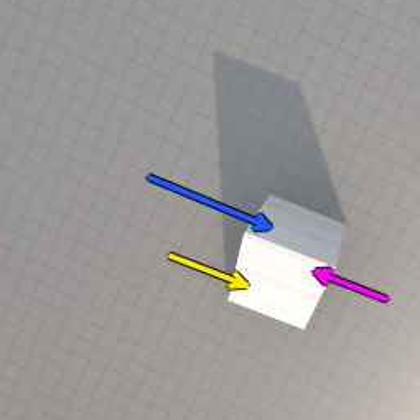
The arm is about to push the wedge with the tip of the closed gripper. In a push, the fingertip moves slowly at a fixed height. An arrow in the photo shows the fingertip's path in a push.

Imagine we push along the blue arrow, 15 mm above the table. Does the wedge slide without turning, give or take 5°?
No.
